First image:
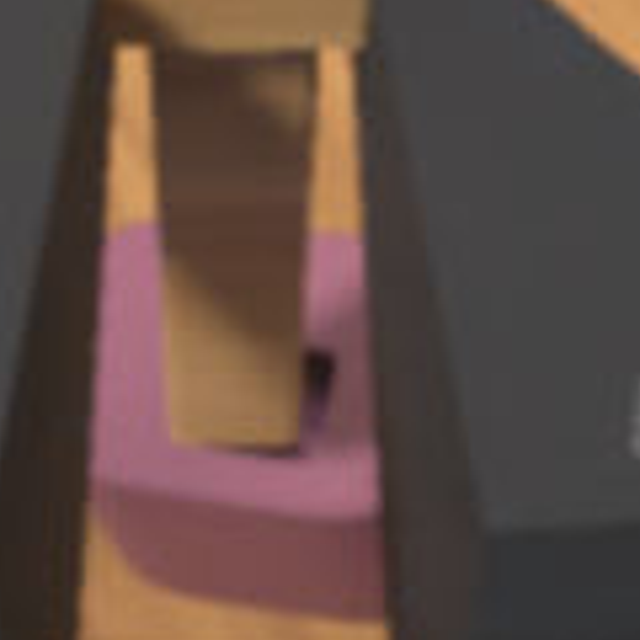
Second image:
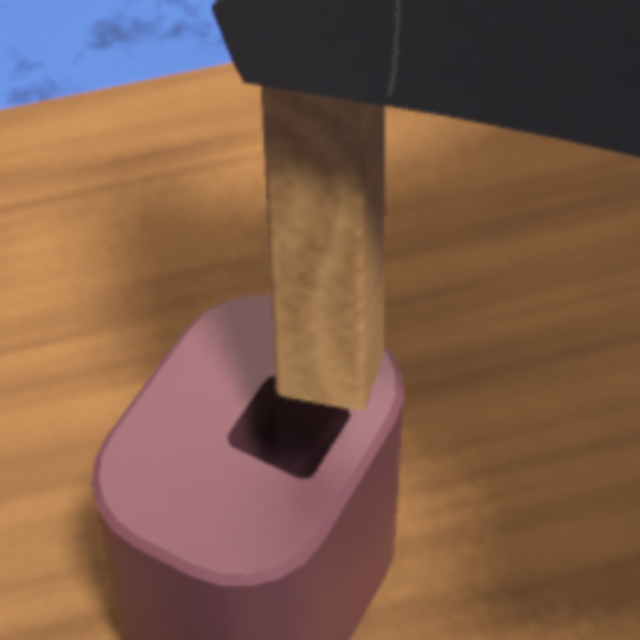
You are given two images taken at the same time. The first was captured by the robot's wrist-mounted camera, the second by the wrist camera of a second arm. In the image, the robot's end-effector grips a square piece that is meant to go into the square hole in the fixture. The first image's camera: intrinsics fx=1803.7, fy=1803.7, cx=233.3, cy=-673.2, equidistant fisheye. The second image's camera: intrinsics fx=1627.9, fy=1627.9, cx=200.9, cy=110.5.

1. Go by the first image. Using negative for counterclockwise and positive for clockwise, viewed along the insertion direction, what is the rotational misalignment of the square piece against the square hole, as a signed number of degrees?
-13°
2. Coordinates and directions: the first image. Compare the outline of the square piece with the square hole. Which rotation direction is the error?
Counterclockwise
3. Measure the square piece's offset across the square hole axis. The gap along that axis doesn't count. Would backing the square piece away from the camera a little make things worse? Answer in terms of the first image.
No
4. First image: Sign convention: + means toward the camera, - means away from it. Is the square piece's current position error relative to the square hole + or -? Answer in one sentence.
The error is +.
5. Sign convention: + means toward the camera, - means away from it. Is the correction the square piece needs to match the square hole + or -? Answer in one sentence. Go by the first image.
The correction is -.
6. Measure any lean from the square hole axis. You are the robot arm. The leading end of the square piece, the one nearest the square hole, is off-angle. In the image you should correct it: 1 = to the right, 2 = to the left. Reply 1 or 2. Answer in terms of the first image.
1
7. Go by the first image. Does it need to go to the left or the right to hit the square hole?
right
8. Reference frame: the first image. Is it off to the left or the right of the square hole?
left
